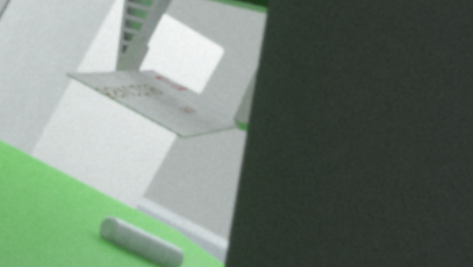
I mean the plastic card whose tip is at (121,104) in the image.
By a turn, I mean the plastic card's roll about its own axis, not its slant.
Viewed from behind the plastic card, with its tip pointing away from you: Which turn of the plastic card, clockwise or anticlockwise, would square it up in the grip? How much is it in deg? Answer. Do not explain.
clockwise, 9.8°
